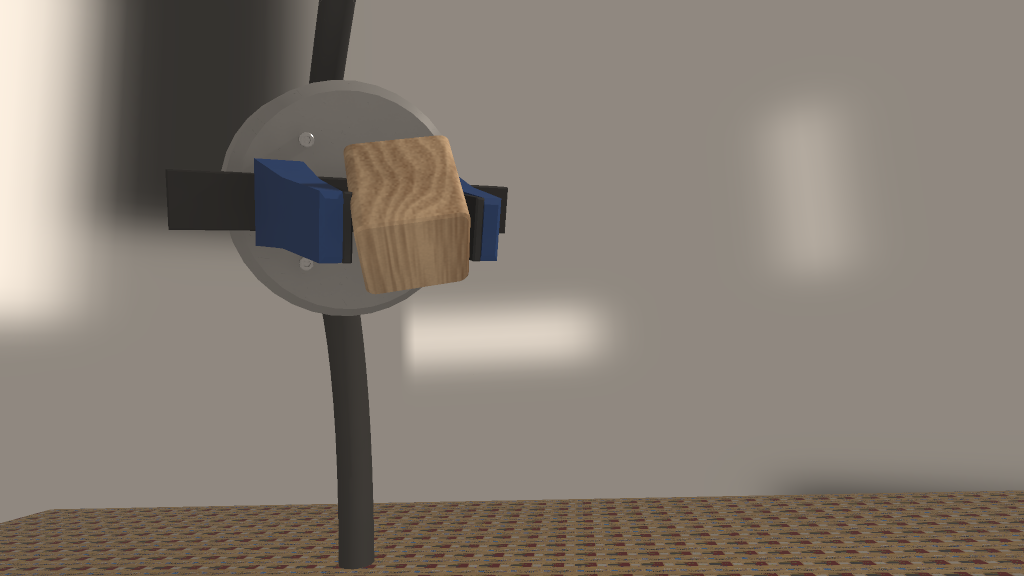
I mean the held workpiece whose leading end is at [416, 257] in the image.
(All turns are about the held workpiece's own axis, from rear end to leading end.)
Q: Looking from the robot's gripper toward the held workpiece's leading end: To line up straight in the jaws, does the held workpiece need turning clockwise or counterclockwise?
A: counterclockwise
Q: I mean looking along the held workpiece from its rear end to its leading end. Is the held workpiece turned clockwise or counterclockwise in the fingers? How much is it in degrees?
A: clockwise, 17°
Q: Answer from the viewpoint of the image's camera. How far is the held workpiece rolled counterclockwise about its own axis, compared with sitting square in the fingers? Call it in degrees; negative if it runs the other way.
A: +17
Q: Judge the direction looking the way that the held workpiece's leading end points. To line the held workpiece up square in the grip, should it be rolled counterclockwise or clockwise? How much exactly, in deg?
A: counterclockwise, 17°
